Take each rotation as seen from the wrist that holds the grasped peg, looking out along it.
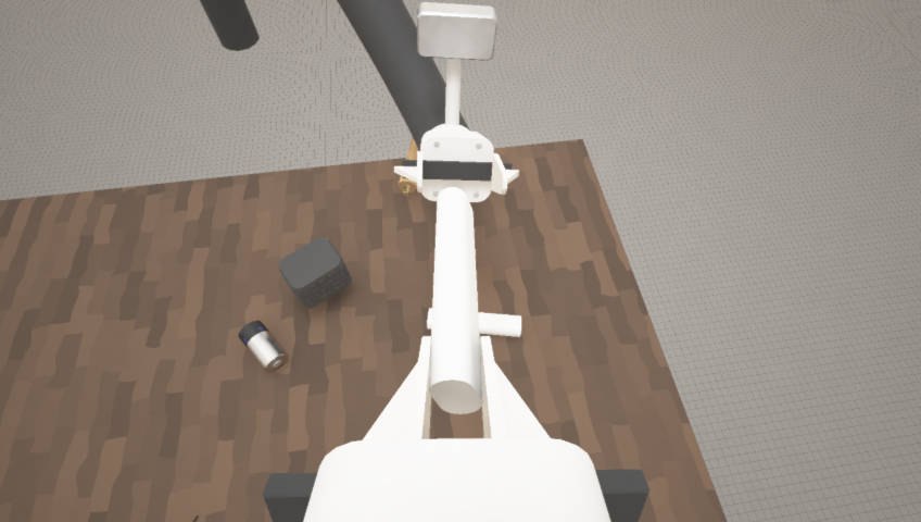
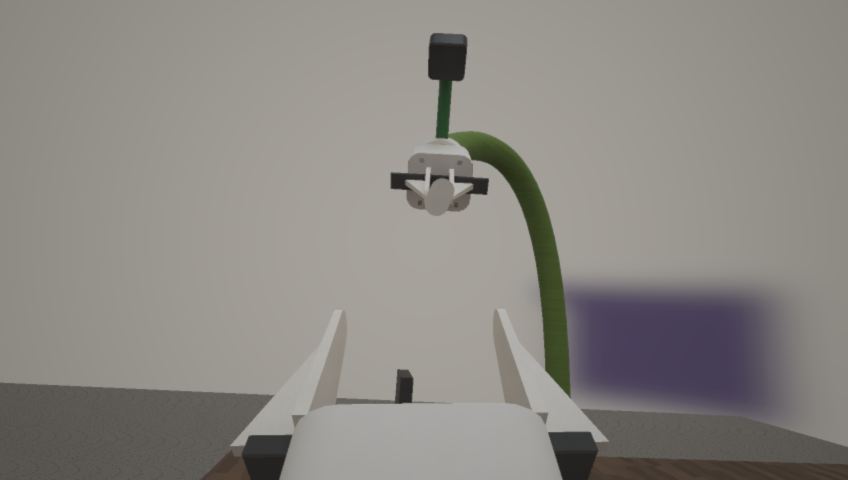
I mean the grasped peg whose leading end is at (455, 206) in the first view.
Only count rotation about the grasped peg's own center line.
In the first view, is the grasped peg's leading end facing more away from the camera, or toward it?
Away
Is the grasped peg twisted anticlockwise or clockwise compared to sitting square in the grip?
Anticlockwise
